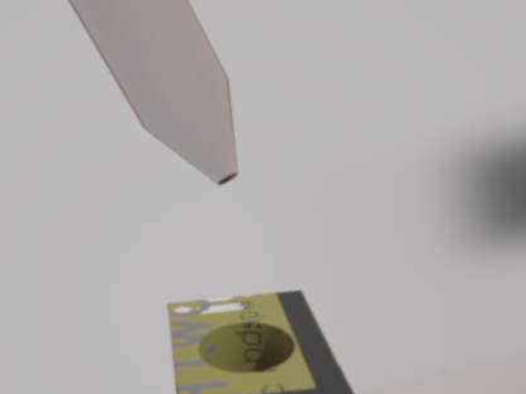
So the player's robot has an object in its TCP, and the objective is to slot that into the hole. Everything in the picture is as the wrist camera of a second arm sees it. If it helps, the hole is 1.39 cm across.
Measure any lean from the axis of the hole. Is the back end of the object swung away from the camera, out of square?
Yes
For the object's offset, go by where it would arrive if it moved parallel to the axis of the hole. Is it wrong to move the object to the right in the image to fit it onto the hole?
No
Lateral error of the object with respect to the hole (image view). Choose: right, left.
Left
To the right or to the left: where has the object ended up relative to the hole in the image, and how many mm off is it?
To the left, 2 mm
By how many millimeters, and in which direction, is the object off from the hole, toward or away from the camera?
10 mm away from the camera
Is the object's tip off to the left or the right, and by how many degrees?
The right, 26°
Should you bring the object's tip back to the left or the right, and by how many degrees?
The left, 26°
